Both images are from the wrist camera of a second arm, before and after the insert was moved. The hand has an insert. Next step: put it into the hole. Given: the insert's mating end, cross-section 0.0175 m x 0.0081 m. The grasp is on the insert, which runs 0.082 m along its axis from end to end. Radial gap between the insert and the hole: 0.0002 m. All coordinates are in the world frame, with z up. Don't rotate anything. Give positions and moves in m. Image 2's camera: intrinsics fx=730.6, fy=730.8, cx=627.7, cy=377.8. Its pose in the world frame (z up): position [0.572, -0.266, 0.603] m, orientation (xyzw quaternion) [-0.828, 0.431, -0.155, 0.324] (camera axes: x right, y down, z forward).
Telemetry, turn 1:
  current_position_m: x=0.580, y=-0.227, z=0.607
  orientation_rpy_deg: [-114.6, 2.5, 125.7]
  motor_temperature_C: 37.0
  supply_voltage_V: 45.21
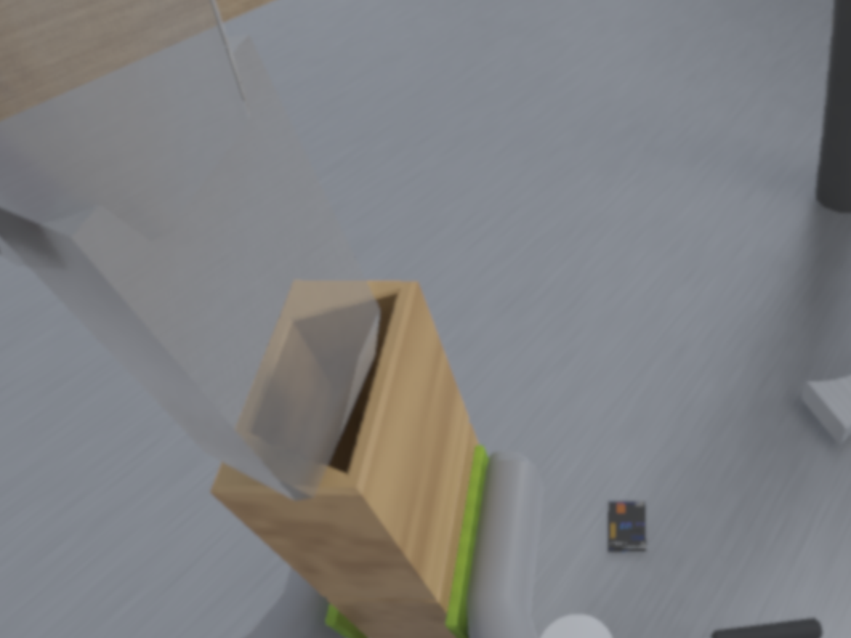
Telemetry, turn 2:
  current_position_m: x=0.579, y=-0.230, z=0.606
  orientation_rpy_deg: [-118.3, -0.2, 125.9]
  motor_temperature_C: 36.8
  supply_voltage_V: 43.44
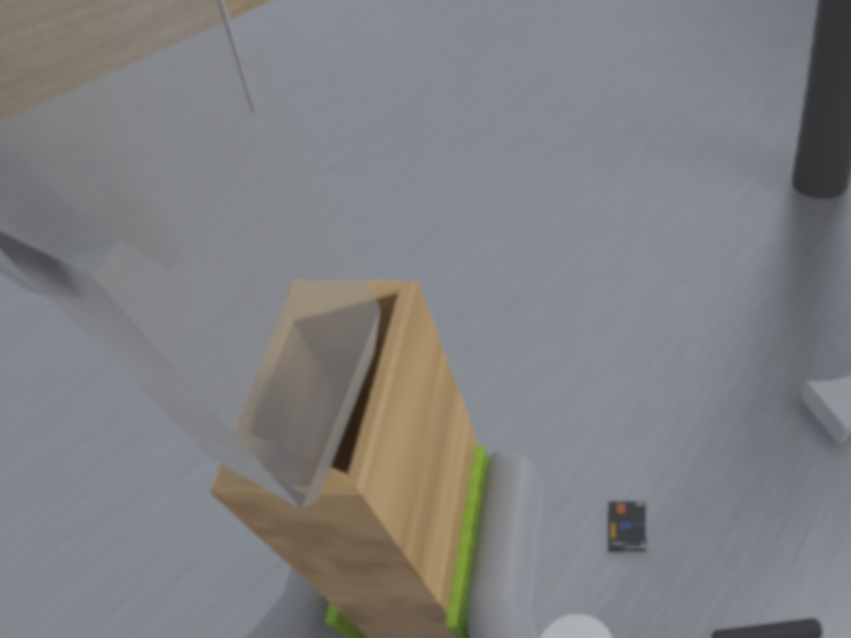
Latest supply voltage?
43.44 V

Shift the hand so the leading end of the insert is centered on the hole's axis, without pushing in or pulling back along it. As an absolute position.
x=0.583, y=-0.227, z=0.607

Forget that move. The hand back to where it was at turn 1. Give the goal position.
x=0.580, y=-0.227, z=0.607
